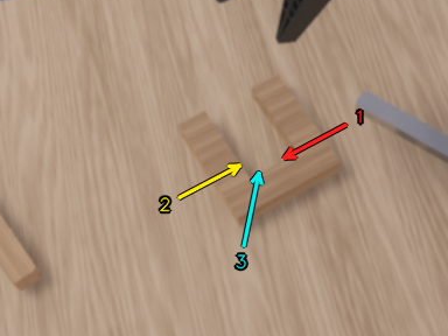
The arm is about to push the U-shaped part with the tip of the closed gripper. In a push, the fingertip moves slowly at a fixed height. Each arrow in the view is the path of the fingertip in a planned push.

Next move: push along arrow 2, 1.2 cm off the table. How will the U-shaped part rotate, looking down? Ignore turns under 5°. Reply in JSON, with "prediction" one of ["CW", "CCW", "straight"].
{"prediction": "straight"}

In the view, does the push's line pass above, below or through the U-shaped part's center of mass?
Through it

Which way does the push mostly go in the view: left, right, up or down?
right

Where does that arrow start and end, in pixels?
From [179, 197] to [239, 165]
